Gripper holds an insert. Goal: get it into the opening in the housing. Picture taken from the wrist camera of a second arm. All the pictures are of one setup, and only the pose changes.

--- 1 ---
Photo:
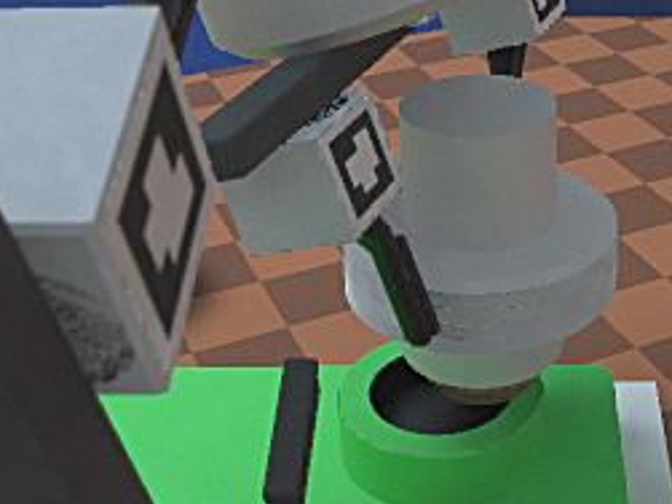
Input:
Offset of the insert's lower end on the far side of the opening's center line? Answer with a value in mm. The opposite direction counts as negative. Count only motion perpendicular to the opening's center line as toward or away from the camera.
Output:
3.8

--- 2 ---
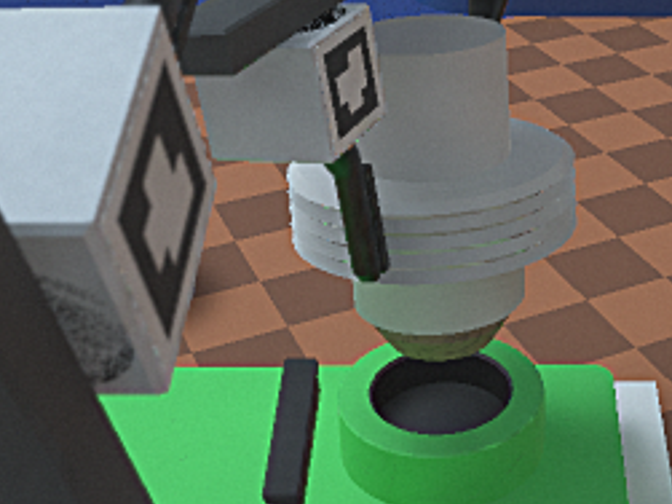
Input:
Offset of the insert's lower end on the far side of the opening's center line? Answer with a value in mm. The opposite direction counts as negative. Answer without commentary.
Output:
-4.0

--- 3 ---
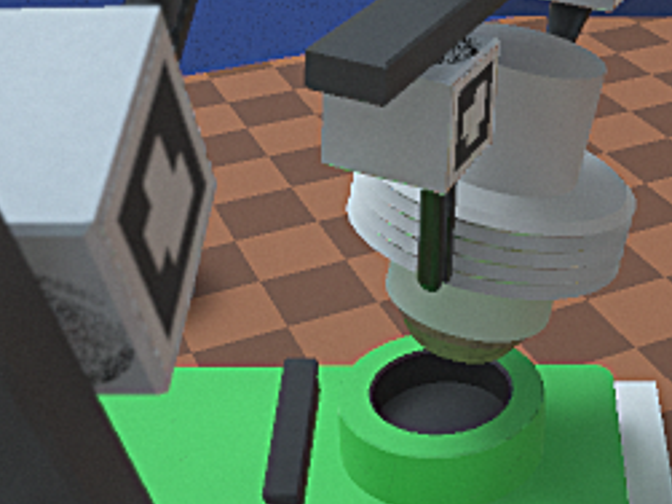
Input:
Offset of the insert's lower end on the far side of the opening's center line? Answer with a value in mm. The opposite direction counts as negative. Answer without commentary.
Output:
-0.5

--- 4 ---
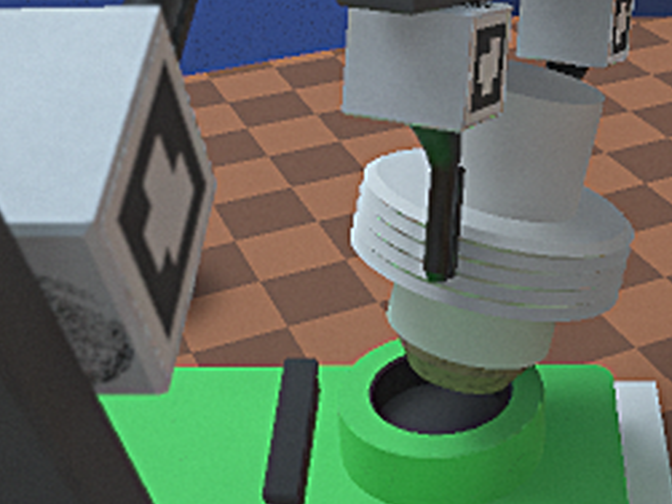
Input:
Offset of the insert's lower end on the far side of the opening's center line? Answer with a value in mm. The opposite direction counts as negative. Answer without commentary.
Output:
-1.5

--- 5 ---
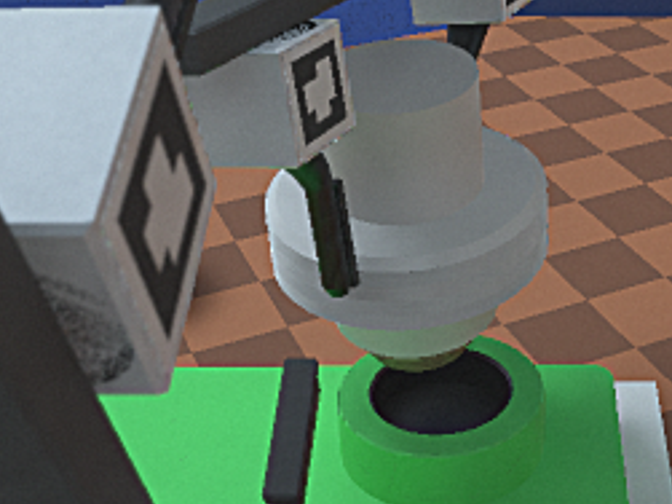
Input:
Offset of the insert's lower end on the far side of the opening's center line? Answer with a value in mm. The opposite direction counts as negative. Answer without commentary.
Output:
5.2

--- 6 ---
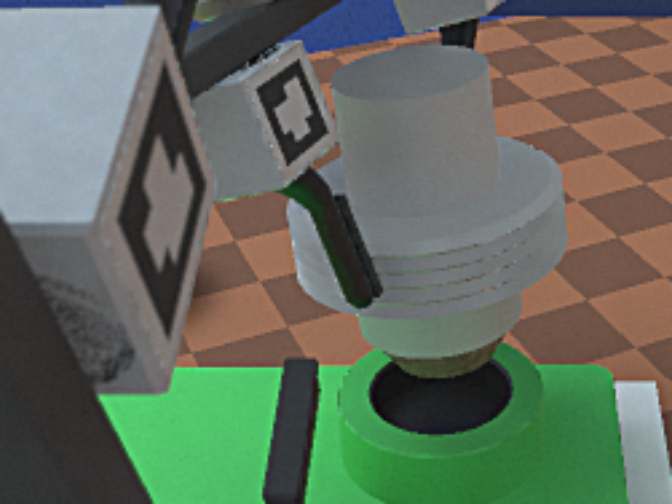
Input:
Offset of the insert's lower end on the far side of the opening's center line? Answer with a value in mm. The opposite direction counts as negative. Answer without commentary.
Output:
3.9

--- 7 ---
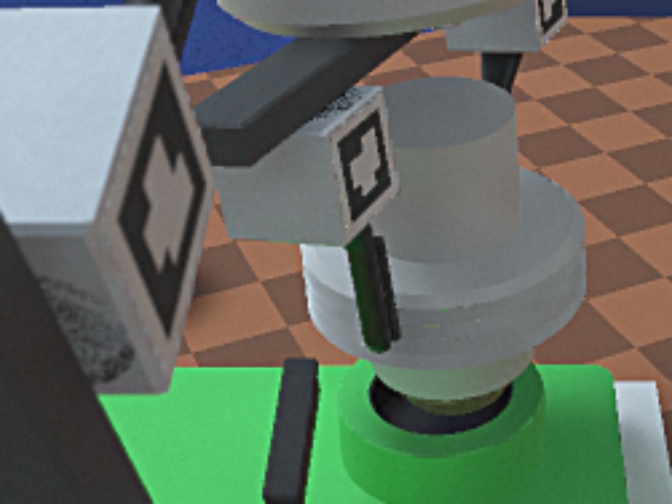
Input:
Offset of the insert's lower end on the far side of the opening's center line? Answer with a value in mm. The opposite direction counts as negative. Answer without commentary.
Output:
-1.1

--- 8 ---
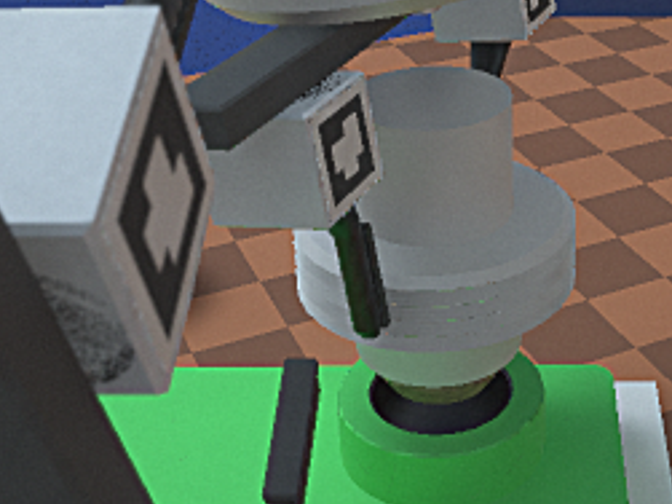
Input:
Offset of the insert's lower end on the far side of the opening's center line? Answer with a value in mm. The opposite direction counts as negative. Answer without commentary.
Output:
0.0
